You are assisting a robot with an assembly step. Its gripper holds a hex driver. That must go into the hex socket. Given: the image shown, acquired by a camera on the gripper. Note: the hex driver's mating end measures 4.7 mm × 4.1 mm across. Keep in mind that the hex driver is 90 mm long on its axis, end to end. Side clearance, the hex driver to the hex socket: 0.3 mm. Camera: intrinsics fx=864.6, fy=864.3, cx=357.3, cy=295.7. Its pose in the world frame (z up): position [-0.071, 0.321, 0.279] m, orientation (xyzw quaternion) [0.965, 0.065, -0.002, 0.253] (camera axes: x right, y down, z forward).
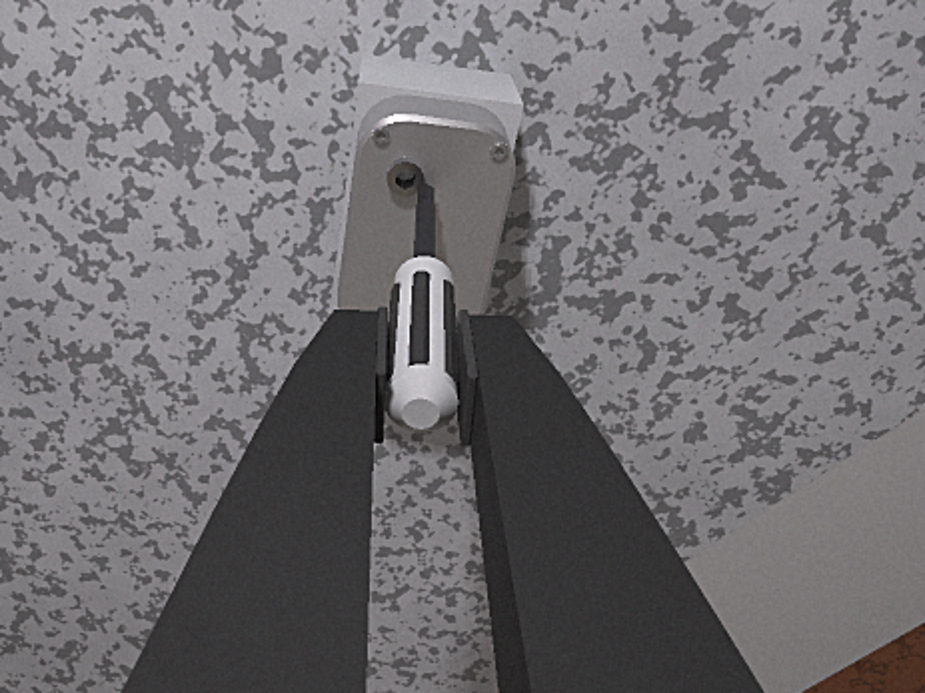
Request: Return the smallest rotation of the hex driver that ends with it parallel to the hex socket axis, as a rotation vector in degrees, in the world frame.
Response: [0, 2, 0]
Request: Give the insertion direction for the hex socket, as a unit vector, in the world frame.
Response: [0.00, 0.00, -1.00]
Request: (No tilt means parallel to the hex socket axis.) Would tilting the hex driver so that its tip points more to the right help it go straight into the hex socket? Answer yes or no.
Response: no
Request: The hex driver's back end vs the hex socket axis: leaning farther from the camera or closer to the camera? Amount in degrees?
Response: 0 degrees
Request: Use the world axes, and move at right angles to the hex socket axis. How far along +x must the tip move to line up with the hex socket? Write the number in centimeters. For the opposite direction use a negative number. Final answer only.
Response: -0.55
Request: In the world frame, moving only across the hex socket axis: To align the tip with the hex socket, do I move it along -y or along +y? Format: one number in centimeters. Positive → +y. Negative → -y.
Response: 0.25
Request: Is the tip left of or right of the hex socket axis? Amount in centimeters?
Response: 0.49 cm right
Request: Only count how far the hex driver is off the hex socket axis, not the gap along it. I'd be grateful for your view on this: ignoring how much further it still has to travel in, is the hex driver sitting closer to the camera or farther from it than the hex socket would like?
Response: farther
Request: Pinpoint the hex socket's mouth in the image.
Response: x=405, y=179
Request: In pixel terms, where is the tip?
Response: x=426, y=192
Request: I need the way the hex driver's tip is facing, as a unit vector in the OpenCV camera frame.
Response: [0.08, -0.48, 0.87]
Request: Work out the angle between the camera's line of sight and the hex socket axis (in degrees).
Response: 22
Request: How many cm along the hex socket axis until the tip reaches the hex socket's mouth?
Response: 0.02 cm
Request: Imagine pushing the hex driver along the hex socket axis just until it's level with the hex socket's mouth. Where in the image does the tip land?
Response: x=426, y=191
